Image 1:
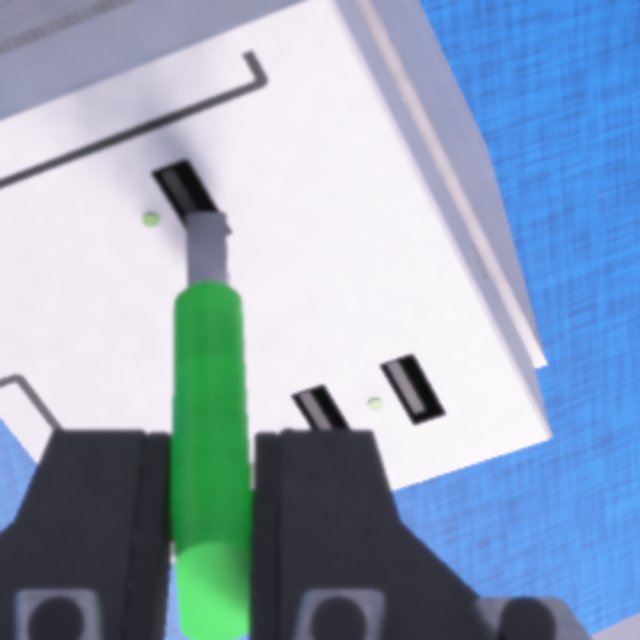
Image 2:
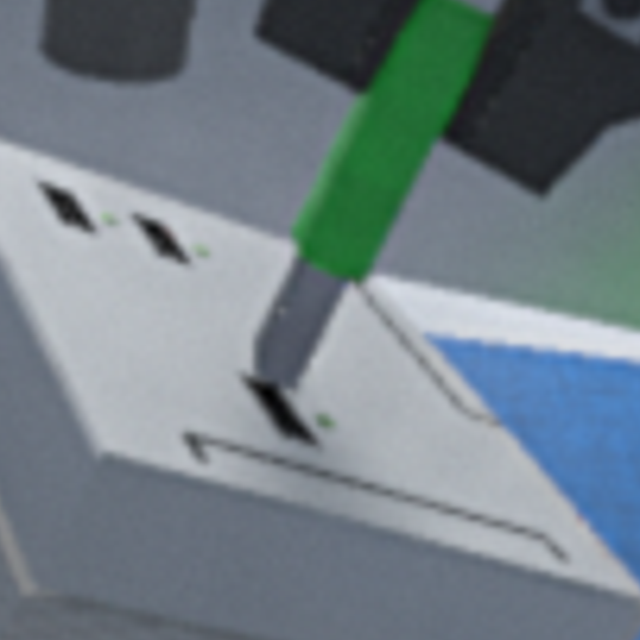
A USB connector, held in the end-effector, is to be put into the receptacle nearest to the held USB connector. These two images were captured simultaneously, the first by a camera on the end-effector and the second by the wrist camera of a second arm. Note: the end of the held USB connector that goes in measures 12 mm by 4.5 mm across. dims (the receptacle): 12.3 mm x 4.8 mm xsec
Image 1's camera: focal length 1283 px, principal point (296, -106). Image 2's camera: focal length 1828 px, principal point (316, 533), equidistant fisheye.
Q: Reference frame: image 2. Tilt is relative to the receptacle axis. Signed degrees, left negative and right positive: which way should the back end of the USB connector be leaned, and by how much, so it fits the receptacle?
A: +3°
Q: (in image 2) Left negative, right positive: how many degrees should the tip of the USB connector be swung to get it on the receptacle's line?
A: -3°
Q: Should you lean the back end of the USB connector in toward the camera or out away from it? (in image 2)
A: toward
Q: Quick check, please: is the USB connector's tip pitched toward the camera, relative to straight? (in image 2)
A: Yes
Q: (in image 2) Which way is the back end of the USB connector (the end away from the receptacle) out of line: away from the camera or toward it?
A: Away from the camera
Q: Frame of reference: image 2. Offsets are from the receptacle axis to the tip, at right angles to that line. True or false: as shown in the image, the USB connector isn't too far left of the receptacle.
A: False
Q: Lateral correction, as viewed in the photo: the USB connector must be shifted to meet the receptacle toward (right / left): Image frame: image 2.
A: Right
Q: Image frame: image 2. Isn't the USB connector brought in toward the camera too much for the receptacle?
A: No
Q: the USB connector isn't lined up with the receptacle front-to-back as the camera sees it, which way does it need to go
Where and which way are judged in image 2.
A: forward, toward the camera
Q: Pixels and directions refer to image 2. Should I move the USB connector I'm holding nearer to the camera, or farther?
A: I should move it nearer.
